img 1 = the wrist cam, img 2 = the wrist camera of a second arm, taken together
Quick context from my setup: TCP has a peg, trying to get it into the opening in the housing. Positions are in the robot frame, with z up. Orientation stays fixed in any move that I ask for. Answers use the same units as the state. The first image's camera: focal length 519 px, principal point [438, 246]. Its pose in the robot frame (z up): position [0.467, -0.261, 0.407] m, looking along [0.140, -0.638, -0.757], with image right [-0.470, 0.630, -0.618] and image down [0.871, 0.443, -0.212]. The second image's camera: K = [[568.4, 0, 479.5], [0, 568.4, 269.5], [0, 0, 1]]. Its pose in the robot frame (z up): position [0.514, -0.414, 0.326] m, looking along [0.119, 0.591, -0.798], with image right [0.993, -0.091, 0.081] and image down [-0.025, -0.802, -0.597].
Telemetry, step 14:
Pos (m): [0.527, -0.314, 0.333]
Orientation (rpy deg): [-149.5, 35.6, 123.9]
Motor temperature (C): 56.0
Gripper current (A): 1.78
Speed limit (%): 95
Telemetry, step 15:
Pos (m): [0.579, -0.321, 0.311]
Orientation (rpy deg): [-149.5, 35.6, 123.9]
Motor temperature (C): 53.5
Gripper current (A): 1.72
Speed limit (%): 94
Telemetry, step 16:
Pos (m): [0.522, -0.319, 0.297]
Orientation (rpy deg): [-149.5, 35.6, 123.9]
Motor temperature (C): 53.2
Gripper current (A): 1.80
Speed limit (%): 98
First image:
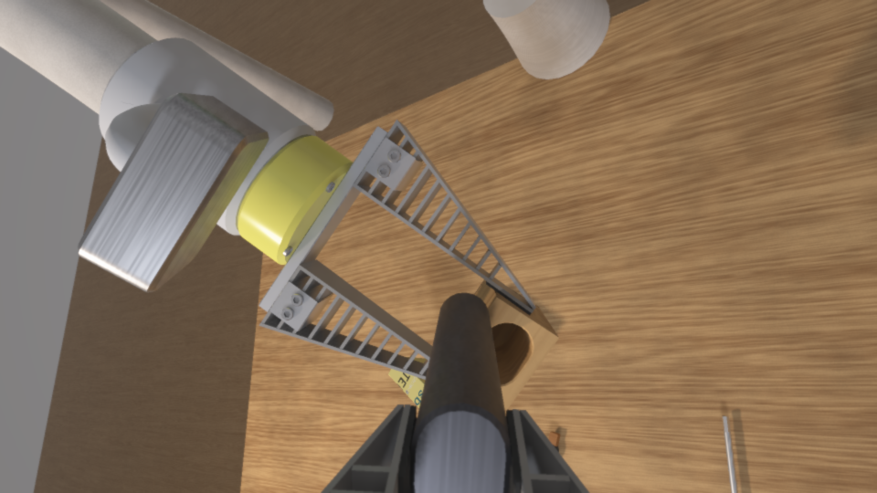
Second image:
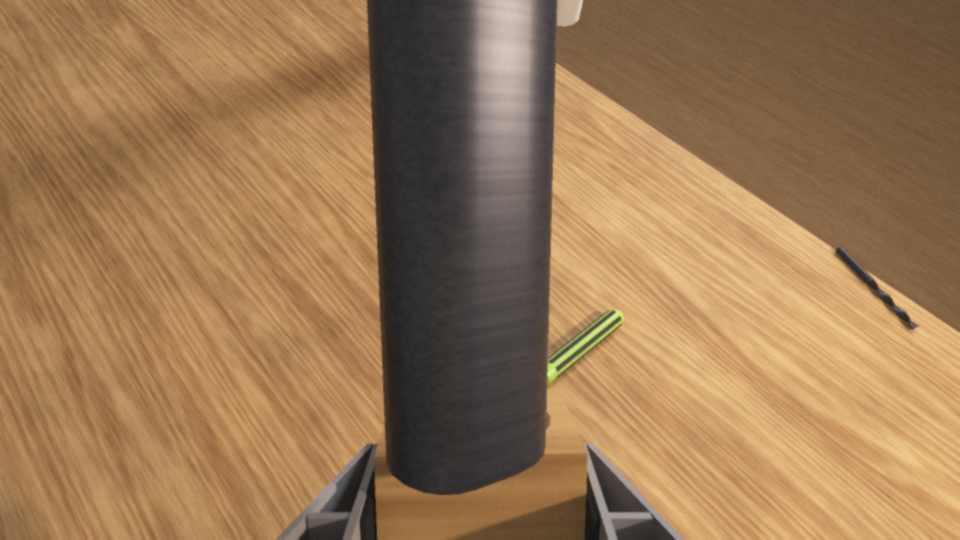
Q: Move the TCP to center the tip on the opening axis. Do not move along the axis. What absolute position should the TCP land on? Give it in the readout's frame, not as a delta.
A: [0.527, -0.303, 0.282]
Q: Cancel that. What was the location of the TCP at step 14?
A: [0.527, -0.314, 0.333]
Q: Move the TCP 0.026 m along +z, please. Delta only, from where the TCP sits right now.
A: [0.000, 0.000, 0.026]
